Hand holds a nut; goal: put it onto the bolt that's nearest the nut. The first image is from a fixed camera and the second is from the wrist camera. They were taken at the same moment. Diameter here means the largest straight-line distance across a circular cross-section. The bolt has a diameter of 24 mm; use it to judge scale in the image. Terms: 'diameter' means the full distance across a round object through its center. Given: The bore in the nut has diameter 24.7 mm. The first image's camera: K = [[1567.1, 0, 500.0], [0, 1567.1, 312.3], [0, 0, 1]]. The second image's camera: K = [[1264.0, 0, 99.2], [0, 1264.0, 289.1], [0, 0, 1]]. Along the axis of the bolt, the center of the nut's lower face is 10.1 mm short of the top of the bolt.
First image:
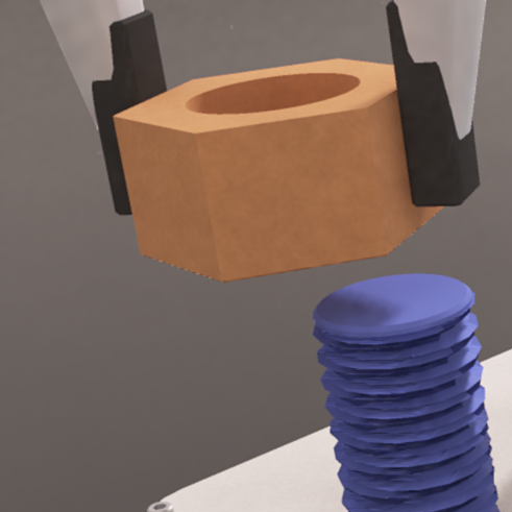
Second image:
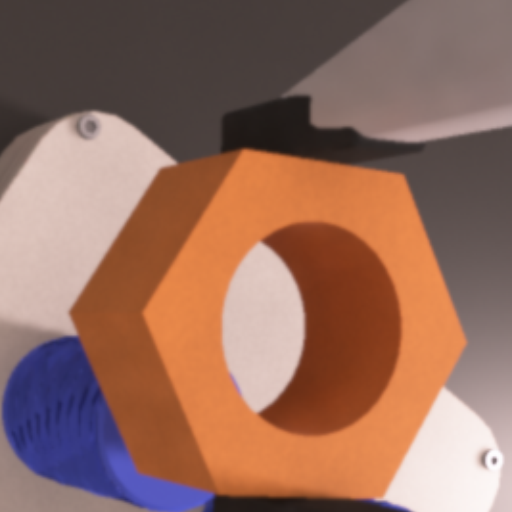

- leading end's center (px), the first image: [295, 231]
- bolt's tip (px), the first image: [391, 299]
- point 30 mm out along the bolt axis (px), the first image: [362, 93]
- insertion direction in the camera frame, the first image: [0.11, 0.93, 0.34]
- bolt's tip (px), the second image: [176, 427]
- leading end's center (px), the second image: [224, 326]
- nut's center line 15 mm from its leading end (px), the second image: [288, 327]
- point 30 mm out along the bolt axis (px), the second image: [300, 449]
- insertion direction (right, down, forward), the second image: [-0.42, 0.01, 0.91]
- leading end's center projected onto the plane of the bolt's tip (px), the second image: [186, 325]
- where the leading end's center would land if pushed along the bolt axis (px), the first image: [306, 297]
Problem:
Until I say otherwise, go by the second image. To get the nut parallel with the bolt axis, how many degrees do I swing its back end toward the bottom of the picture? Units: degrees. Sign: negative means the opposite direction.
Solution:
0.0
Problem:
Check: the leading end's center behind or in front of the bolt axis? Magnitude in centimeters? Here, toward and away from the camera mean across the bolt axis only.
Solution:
0.01 cm behind
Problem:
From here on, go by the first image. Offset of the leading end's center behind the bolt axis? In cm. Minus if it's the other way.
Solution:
+0.67
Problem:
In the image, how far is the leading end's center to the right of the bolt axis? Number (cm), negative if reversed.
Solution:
-1.22
